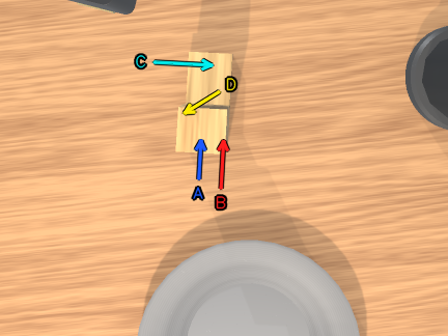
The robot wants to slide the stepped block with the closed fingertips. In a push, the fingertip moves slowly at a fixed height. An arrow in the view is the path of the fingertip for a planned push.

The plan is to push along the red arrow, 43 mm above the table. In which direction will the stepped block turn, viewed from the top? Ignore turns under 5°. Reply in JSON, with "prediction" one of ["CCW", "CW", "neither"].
{"prediction": "CCW"}
